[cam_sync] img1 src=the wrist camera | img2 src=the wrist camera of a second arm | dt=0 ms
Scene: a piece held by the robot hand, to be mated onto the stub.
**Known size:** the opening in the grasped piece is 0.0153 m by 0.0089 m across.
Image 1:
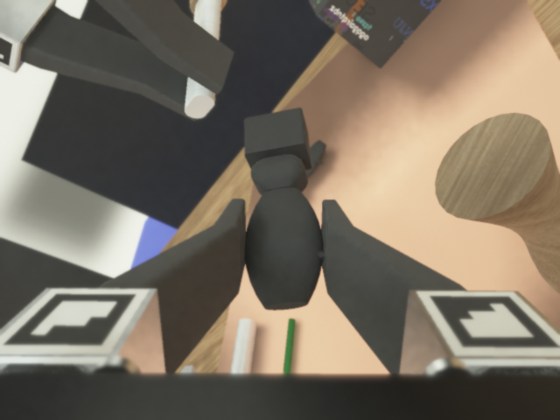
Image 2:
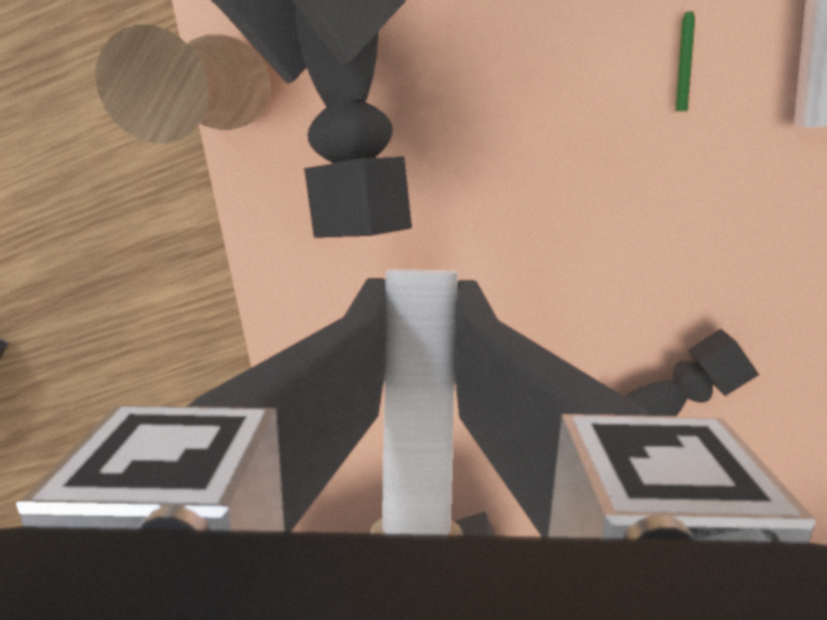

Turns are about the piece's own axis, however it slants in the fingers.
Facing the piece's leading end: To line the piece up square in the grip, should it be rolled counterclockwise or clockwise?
counterclockwise

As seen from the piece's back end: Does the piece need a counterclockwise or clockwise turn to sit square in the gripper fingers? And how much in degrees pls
13° clockwise

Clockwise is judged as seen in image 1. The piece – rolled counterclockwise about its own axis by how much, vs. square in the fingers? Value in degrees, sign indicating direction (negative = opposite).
13
